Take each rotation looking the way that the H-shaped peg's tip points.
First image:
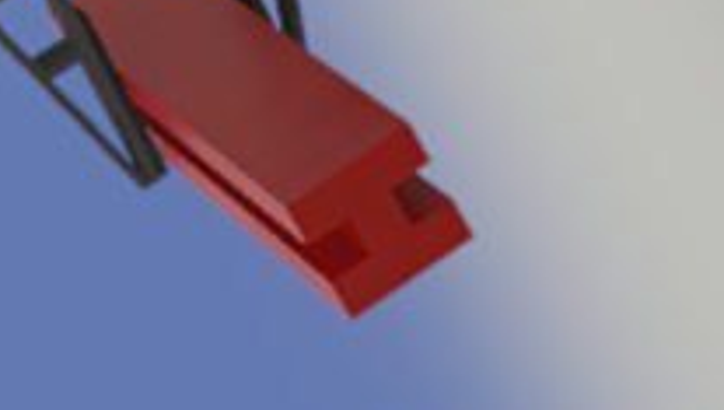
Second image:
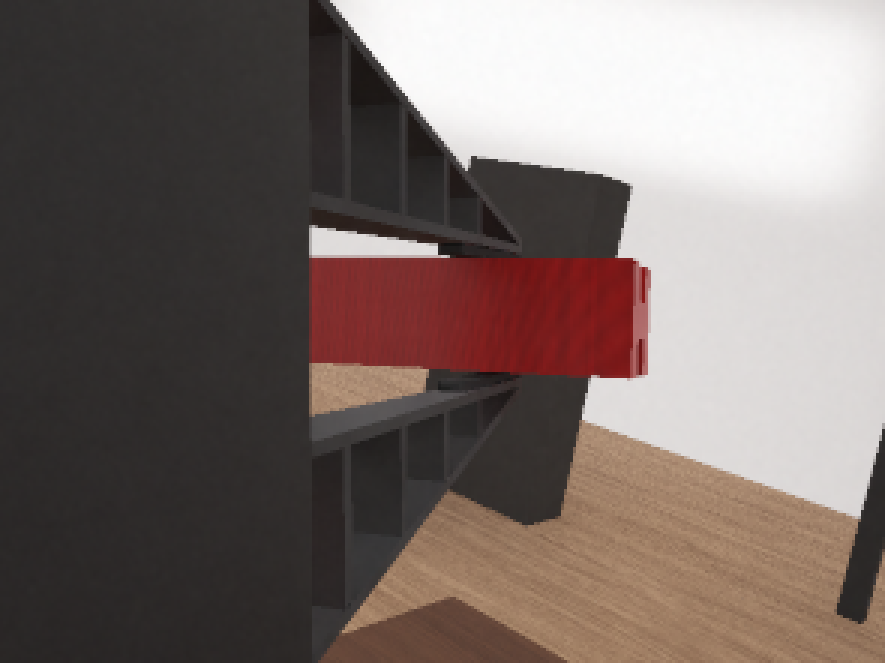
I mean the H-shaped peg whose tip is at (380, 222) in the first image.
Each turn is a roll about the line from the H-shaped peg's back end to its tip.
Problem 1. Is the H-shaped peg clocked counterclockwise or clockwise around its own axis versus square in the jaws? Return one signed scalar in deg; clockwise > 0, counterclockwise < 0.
2.9
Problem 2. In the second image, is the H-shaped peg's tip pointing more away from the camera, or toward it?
away
